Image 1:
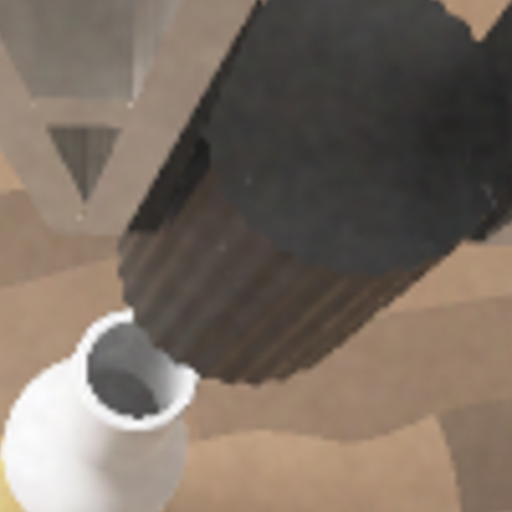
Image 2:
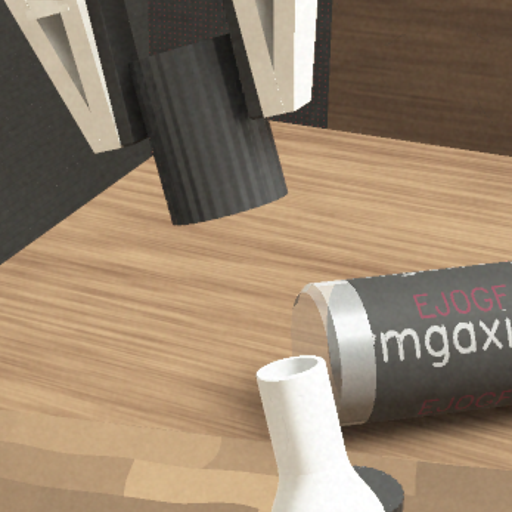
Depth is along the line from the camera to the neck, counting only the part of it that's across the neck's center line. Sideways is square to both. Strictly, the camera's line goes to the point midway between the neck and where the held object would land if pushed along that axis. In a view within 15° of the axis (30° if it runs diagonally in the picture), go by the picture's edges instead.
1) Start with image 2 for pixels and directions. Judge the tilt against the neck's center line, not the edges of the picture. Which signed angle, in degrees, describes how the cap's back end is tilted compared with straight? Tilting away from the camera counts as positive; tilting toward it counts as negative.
+3°
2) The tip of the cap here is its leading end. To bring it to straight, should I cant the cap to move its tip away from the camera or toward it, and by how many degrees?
Tip away from the camera, 3°
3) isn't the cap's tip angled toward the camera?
yes
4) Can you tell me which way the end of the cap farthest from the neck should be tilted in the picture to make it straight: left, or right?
Right
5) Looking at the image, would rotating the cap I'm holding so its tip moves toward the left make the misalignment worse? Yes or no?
No
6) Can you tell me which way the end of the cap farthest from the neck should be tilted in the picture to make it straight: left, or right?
Right
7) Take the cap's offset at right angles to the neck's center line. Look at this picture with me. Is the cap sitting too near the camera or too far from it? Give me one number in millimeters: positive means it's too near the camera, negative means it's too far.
-1.0 mm
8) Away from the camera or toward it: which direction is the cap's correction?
Toward the camera.
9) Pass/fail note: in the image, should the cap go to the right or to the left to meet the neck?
To the right
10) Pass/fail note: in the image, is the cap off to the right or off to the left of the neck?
Off to the left
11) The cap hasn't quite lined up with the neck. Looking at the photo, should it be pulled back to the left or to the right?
It should be pulled back to the right.
